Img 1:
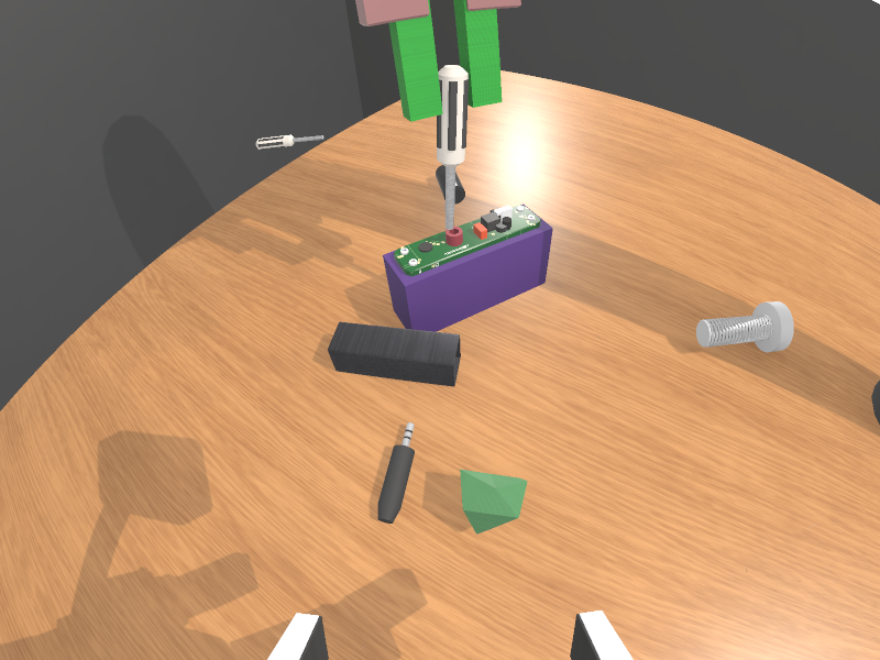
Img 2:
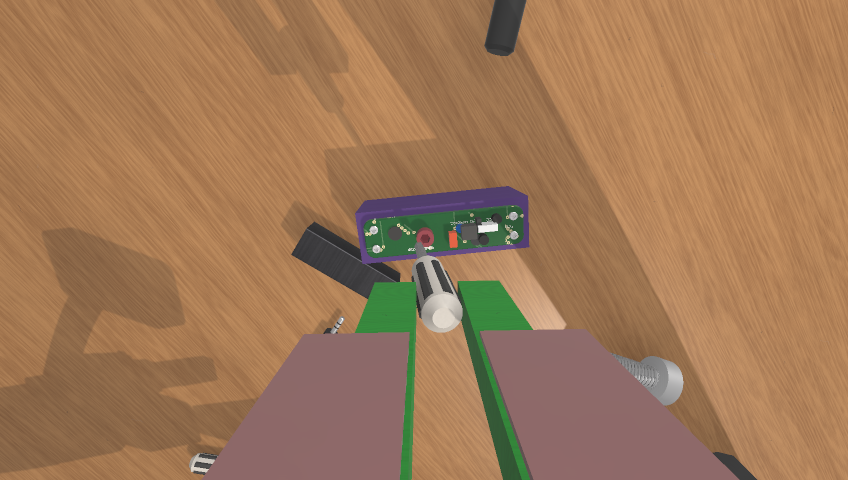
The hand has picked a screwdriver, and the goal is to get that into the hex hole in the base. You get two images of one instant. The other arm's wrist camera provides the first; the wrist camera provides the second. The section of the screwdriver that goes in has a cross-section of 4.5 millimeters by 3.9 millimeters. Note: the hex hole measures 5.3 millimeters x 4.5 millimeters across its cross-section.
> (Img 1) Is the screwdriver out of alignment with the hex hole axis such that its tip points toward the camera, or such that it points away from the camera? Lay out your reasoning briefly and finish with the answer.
If it were straight, the screwdriver would be seen about 54° from end-on
It's seen about 56° from end-on
Its back end leans 56 - 54 = 2° away from the camera, so its tip points toward the camera
Answer: Toward
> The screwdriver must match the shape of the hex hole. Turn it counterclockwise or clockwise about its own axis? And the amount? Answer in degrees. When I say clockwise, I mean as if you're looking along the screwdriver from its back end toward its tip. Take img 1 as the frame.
Counterclockwise, 5 degrees
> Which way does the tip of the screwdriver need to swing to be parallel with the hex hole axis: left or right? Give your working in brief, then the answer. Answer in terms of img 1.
Tip at (449, 228)
50 mm back along its center line: (451, 135)
If it were straight, that would be at (444, 137)
The difference has a component of 7.4 px right
At about 2.3 px/mm, that's 7.4 / 2.3 = 3.2 mm
Its back end leans asin(3.2 / 50) = 4° that way, so its tip points left
Answer: Right
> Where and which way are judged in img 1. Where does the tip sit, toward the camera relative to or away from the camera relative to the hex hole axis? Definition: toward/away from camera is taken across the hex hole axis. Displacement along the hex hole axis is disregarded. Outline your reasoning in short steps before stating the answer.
Img 1: tip at (449, 228), hex hole at (454, 231)
Img 2: tip at (418, 245), hex hole at (425, 238)
Let g be the gap along the axis, d the offset away from img 1's camera, and s the offset to the right in img 1
s ≈ -2.3 mm
In img 1 it looks 1.8 mm out along the axis: 0.8 g + 0.6 d = 1.8
In img 2 it looks 3.2 mm out along the axis: 0.26 g - 0.85 d + 0.47 s = 3.2
Solving: g = 4.9 mm, d = -3.5 mm
Answer: Toward
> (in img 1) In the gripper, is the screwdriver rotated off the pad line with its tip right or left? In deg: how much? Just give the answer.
Left, 5 degrees
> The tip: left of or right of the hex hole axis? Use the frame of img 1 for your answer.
Left
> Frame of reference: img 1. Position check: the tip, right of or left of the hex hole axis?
Left
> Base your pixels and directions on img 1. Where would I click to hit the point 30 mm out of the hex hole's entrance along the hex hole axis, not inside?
(451, 181)
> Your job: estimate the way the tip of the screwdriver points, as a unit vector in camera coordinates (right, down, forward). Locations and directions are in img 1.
[-0.01, 0.68, 0.74]
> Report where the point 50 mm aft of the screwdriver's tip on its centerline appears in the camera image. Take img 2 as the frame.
(430, 280)
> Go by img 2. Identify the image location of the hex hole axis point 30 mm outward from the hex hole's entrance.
(427, 256)
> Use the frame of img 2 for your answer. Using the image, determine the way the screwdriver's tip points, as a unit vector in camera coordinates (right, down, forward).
[-0.10, -0.26, 0.96]
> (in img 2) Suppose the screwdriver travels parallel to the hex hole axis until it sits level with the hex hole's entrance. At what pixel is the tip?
(418, 243)
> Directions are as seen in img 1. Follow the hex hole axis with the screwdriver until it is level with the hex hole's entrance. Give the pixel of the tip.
(449, 235)
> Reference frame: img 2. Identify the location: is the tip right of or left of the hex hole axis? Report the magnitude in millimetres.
Left, 3.6 mm
